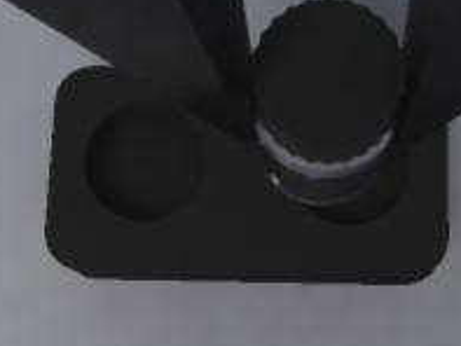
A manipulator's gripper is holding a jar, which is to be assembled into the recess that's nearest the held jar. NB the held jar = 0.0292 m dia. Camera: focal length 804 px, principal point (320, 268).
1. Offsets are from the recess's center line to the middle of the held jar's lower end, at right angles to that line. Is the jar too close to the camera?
Yes.
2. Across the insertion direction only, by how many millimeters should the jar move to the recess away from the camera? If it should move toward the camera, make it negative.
+4.4 mm
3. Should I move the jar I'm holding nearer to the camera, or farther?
I should move it farther.
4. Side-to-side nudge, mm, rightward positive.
7.2 mm
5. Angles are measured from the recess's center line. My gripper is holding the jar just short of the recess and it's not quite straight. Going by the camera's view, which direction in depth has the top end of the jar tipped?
Toward the camera
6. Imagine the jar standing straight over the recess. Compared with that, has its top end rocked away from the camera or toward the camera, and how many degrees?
Toward the camera, 2.5 degrees.
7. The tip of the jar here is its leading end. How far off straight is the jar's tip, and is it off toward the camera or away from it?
2.5°, away from the camera
